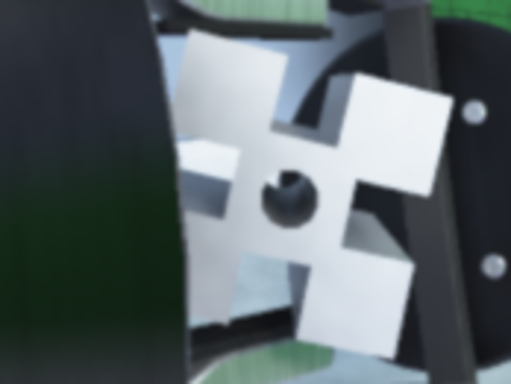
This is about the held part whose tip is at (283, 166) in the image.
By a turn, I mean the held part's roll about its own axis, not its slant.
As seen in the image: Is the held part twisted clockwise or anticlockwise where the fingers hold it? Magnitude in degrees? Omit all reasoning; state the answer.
Clockwise, 14.3 degrees

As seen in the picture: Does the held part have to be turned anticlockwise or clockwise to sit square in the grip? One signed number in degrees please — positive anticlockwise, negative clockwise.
14.3

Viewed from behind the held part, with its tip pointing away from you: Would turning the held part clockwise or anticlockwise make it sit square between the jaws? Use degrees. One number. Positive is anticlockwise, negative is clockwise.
14.3

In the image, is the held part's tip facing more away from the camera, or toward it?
Away

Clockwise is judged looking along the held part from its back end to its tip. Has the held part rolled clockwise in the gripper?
Yes
